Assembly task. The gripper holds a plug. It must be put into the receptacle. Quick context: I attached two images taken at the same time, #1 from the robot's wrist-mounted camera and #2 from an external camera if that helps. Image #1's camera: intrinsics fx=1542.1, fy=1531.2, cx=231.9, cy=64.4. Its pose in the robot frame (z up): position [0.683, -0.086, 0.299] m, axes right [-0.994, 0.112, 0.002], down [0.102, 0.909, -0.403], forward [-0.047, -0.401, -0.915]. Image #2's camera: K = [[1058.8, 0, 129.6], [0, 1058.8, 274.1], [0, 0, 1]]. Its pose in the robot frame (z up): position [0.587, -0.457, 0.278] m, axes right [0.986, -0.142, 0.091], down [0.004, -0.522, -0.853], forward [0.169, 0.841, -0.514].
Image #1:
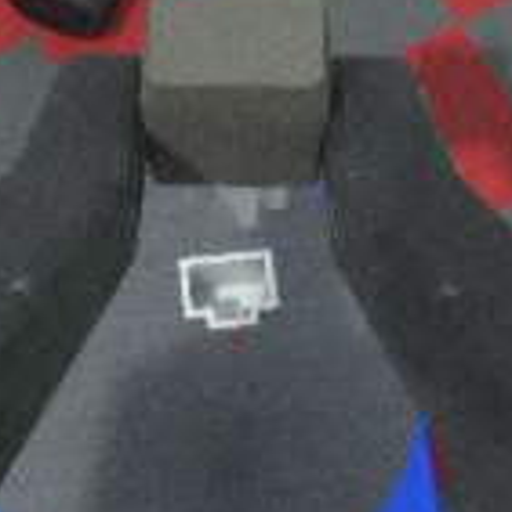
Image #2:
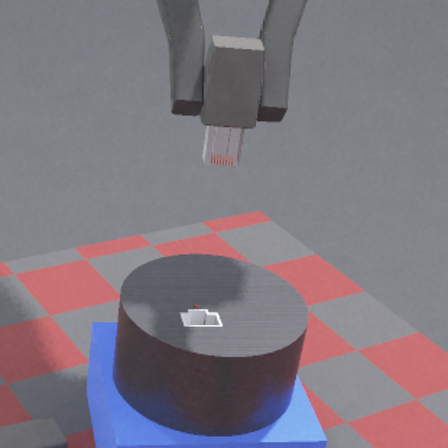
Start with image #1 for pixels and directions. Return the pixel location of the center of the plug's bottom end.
[234, 181]
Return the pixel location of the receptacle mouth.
[228, 283]
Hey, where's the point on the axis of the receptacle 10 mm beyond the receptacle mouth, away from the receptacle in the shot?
[228, 264]
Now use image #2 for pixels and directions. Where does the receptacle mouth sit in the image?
[201, 319]
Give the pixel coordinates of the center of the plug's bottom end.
[220, 161]
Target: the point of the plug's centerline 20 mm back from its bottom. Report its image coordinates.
[228, 105]
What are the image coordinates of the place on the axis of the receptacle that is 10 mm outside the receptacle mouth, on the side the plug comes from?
[204, 296]
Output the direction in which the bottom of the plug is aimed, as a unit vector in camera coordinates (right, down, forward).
[-0.09, 0.85, 0.51]
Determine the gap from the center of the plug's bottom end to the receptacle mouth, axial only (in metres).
0.060 m
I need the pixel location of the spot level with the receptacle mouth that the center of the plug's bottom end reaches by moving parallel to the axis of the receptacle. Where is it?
[198, 312]
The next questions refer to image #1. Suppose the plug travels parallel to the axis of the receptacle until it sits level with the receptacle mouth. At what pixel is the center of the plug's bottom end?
[233, 313]
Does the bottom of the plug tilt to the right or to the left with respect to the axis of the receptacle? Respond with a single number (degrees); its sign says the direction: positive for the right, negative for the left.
0
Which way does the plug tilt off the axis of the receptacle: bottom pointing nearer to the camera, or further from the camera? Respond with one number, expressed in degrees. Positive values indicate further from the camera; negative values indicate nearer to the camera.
0
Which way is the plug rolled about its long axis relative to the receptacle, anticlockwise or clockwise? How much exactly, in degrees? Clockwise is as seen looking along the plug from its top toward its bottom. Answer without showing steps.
Clockwise, 7°
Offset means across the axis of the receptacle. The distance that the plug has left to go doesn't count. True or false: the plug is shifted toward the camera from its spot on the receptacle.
True
